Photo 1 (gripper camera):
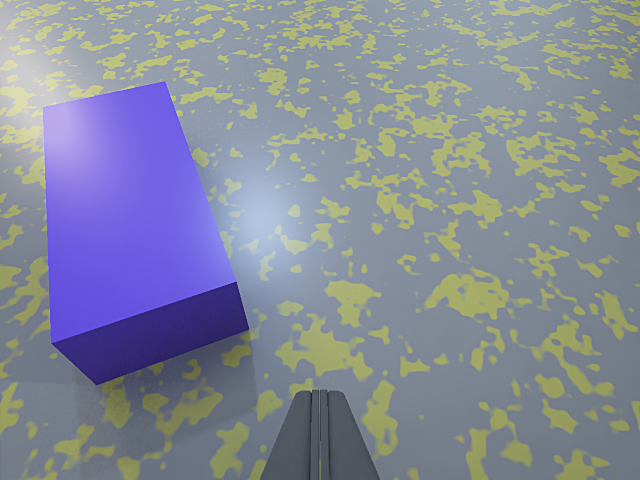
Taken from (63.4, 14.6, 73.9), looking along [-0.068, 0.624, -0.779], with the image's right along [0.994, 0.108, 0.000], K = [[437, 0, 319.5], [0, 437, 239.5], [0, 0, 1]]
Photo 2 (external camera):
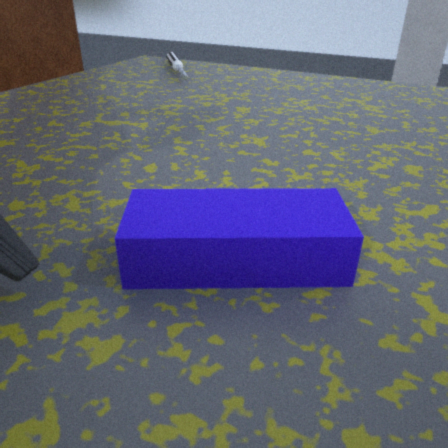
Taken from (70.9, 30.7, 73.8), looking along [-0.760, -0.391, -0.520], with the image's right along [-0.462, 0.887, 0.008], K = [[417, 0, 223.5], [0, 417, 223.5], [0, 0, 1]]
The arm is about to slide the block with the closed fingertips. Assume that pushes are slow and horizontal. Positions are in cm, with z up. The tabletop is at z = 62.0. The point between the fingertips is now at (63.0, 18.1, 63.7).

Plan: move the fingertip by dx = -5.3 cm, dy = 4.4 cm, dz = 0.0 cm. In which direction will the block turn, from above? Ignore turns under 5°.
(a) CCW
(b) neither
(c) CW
b

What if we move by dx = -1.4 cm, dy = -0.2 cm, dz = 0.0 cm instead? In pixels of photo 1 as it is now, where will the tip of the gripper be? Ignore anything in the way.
(258, 397)

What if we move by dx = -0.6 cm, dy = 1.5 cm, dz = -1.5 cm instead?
(303, 358)

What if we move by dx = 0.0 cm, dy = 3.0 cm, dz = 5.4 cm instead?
(337, 124)
